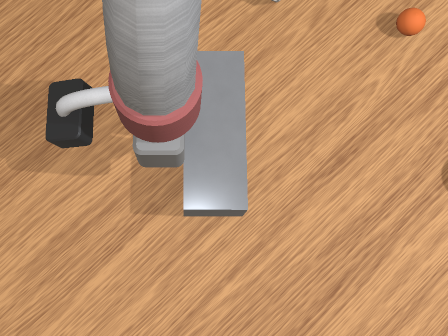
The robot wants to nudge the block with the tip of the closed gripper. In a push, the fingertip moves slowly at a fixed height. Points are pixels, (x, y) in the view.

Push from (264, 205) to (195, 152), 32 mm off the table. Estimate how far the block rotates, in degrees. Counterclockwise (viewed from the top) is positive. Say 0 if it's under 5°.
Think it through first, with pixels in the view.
In the view, it goes mostly left.
The center of mass is at (213, 134).
The push's line passes below the center of mass.
Pushing left, below the center of mass, turns it clockwise.
Answer: -31
